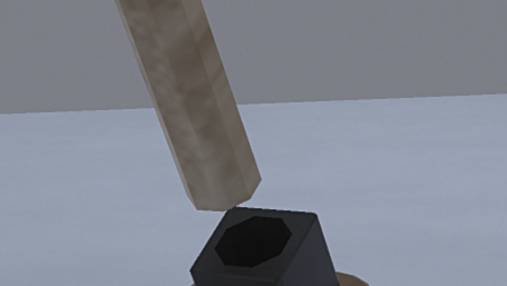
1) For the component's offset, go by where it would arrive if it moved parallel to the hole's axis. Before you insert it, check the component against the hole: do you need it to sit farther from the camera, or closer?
Closer
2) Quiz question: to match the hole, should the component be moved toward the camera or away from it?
Toward it
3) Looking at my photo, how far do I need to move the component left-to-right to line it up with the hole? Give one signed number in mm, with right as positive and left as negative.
+1.6 mm
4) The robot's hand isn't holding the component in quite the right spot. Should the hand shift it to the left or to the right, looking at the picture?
It should shift it to the right.
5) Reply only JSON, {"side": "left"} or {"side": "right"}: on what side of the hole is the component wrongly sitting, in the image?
{"side": "left"}
